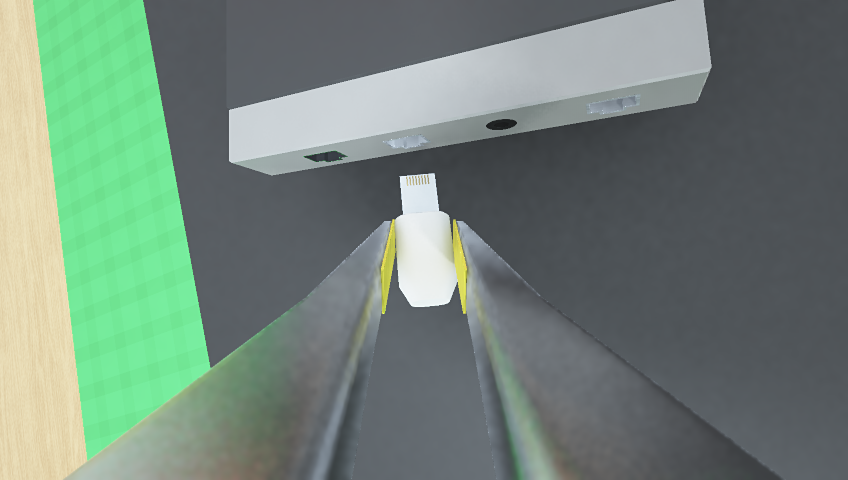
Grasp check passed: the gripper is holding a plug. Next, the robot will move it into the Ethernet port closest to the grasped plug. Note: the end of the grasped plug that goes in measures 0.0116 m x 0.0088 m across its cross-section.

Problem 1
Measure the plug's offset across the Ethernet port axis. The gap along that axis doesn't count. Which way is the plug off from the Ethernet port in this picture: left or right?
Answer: right
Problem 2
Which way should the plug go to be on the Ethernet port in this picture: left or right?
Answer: left
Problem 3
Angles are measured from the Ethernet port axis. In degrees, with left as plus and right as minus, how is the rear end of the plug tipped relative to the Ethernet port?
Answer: -2.7°
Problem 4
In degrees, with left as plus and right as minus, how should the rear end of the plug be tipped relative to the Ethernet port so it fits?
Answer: +2.7°
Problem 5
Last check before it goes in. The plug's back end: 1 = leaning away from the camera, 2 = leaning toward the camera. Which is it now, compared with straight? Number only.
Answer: 2
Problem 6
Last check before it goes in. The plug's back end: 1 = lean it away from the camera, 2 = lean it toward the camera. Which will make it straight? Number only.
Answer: 1
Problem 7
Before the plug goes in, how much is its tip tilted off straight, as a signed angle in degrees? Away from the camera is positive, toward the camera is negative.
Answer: +15.8°
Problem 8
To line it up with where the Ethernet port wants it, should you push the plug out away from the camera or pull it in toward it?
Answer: Pull in
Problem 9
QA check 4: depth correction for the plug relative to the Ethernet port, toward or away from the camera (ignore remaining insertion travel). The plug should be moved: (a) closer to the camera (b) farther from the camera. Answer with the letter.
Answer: a
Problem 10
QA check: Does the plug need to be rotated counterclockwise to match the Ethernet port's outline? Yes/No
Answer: Yes
